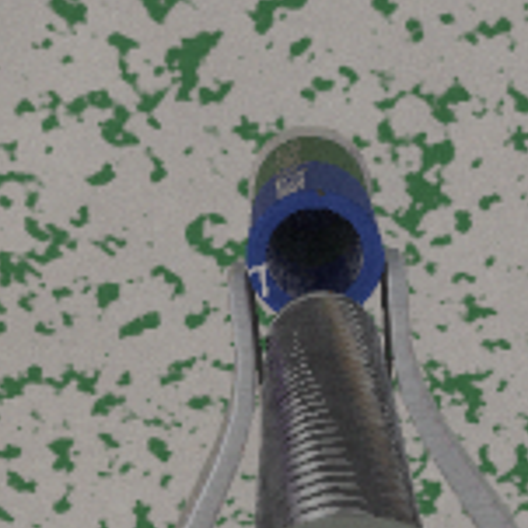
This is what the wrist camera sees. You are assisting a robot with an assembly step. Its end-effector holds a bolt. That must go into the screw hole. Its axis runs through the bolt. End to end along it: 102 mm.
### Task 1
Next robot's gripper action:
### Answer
It's lined up and straight, so guide it straight in.
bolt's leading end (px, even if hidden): (322, 345)
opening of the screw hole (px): (315, 257)
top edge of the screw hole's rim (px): (315, 209)
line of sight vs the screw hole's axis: 13 degrees
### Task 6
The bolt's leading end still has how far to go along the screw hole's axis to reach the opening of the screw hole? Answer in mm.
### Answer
Hard to tell when looking along the axis: probably 48 to 75 mm. A side view would settle it.
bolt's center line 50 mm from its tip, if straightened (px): (333, 479)
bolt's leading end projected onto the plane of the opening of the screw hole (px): (315, 255)
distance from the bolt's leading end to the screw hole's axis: 0.4 mm
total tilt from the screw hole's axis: 0 degrees
